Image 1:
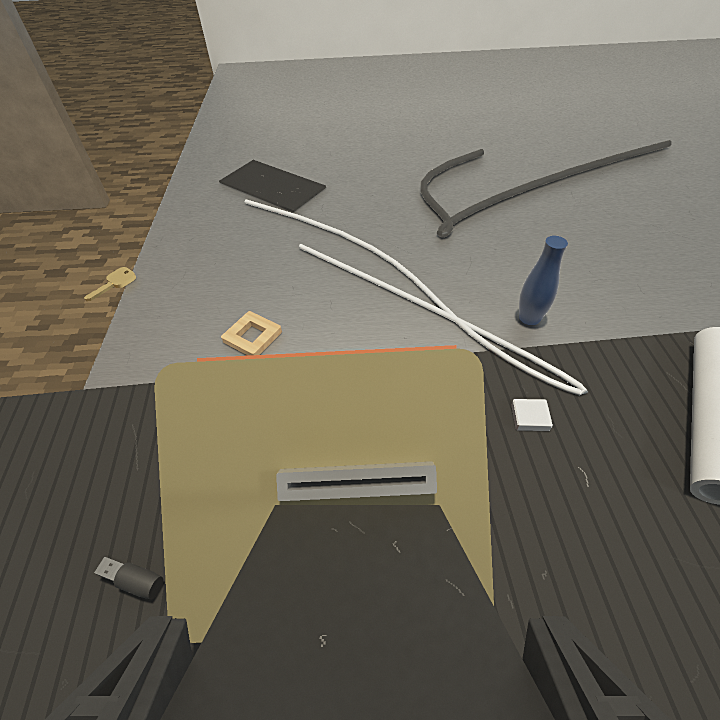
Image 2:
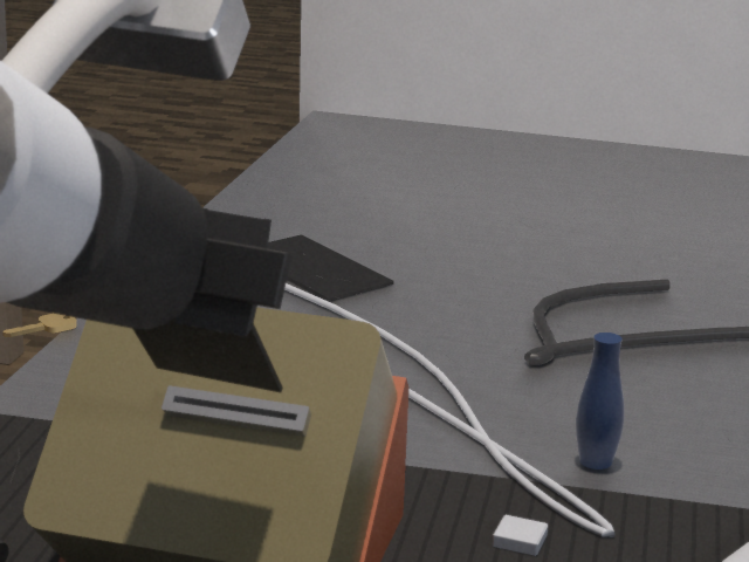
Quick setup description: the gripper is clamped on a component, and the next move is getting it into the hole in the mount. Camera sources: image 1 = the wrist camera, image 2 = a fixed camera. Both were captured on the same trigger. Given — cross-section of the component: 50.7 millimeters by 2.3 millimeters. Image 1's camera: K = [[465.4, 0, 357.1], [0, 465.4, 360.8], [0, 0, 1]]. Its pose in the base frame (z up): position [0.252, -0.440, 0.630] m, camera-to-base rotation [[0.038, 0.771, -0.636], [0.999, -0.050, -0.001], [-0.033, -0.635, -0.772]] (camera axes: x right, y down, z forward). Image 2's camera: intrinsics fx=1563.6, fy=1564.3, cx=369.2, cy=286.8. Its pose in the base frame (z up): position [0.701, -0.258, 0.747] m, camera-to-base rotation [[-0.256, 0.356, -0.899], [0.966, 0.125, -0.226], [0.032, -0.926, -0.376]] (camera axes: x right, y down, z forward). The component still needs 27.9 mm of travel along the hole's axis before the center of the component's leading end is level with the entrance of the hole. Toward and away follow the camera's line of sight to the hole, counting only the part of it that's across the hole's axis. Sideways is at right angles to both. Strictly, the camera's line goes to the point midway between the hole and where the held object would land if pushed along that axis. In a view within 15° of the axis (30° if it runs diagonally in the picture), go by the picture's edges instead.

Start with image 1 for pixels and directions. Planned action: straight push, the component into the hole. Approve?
Not yet. Turn the component 3 deg counterclockwise, as seen from its tail end. Then slide it straight in.
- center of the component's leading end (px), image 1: [357, 508]
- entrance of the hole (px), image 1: [356, 483]
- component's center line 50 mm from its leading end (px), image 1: [357, 592]
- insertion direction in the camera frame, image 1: [0.00, -0.02, 1.00]
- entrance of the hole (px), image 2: [234, 407]
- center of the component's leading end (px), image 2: [219, 378]
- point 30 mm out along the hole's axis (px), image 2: [217, 375]
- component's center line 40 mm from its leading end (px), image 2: [194, 330]
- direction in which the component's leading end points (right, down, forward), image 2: [0.14, 0.47, 0.87]
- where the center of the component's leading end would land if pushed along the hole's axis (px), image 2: [235, 408]
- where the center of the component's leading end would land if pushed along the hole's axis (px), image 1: [357, 483]
